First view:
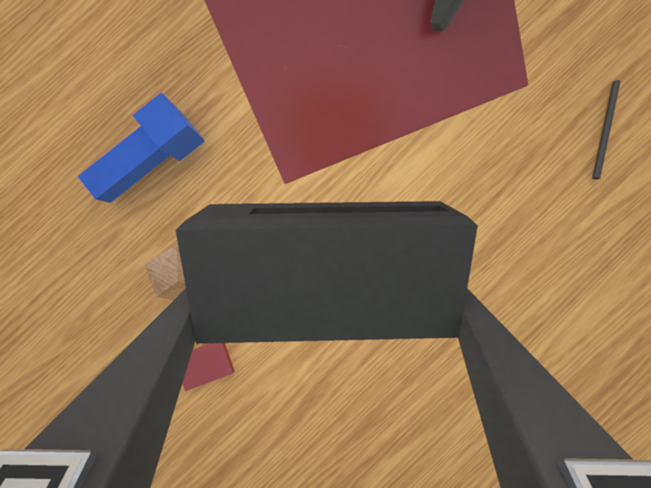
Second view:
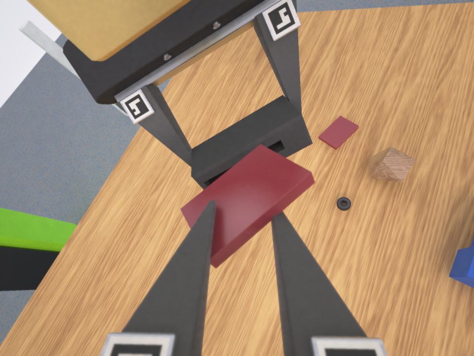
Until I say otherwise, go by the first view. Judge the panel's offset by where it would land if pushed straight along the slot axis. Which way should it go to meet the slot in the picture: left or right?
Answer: Left
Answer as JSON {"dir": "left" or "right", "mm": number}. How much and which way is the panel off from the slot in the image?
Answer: {"dir": "right", "mm": 11}
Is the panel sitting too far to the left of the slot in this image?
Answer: No
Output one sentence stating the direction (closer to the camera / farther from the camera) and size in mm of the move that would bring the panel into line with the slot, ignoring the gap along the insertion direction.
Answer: Move it 10 mm farther from the camera.
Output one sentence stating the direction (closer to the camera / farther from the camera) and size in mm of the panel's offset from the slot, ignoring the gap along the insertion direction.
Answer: The panel is 10 mm closer to the camera.
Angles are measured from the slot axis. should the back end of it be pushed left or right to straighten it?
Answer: right
